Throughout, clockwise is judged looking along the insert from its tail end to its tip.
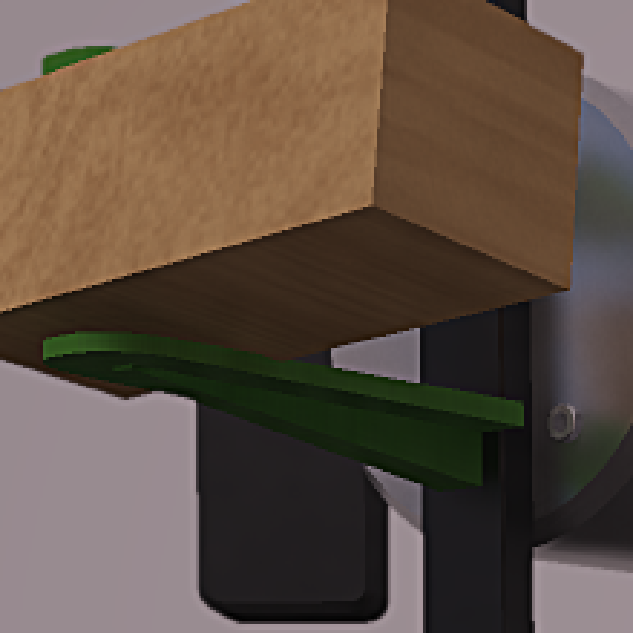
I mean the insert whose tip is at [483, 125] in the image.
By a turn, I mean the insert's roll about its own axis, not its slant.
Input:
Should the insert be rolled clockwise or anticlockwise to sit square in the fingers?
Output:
clockwise
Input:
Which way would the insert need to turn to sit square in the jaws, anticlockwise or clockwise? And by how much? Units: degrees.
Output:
clockwise, 8°
